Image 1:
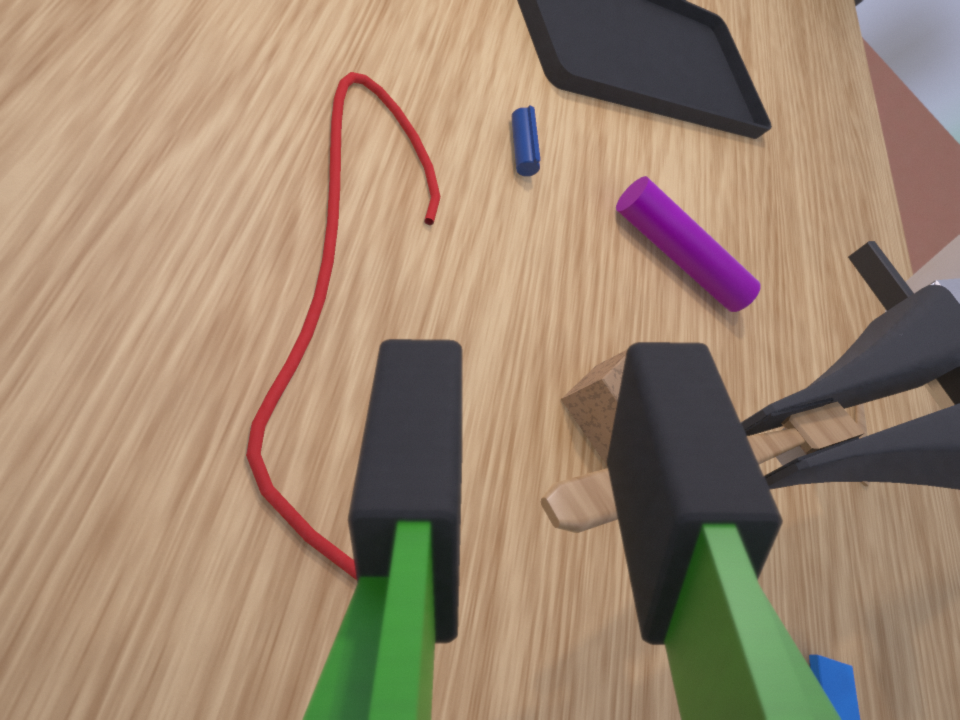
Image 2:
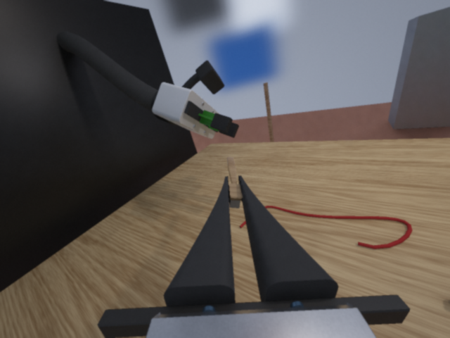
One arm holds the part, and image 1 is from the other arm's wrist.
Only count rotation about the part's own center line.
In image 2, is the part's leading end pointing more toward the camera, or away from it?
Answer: away

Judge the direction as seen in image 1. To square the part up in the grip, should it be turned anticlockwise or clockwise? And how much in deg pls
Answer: clockwise, 8.6°

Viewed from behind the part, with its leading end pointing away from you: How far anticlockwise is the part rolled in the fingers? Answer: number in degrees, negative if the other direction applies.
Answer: -8.6

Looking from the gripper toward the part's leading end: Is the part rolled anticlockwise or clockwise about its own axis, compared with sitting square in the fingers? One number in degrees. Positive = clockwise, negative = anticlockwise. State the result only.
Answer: 8.6

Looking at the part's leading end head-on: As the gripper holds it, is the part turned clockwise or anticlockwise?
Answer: anticlockwise
